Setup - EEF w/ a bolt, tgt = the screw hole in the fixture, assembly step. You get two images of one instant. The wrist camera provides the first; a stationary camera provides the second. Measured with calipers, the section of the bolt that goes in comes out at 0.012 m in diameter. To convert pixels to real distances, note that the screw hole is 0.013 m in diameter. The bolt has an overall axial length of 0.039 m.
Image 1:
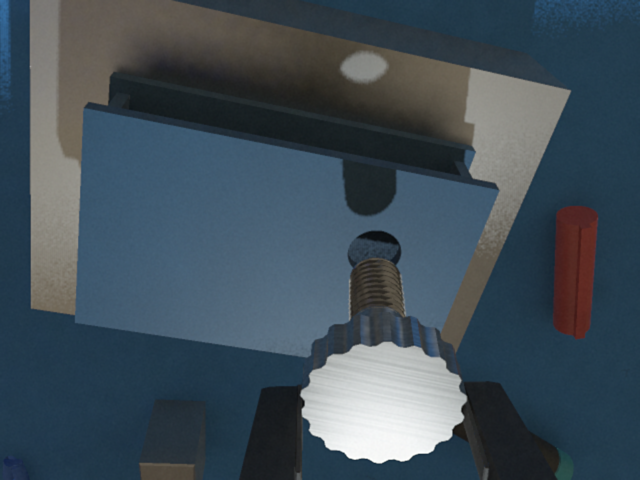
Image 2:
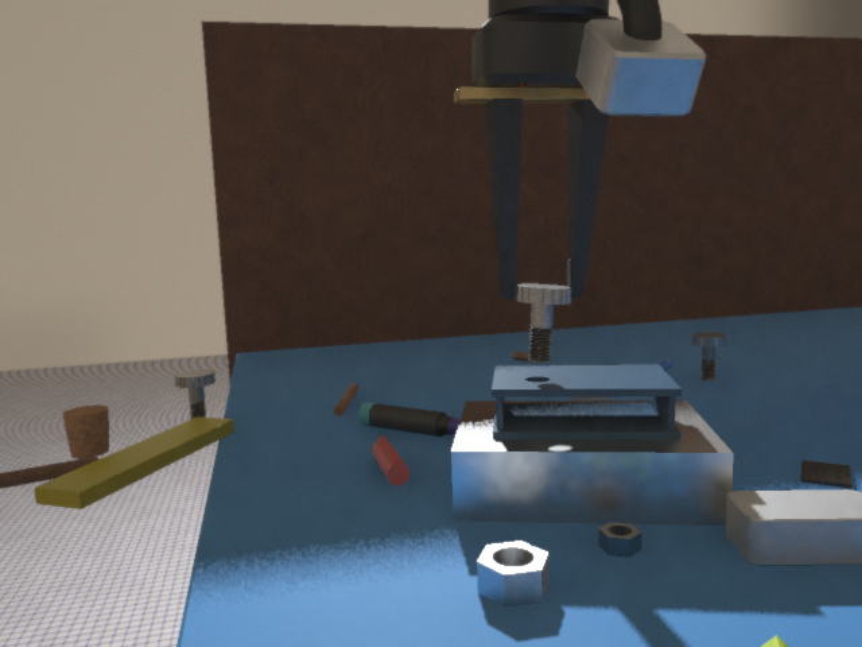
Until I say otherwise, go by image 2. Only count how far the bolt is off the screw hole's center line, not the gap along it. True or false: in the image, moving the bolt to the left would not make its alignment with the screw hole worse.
True

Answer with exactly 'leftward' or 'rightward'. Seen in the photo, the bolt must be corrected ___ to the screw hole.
leftward

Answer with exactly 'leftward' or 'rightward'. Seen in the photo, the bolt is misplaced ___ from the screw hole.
rightward

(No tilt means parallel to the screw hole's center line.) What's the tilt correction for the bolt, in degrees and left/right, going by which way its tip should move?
4° right
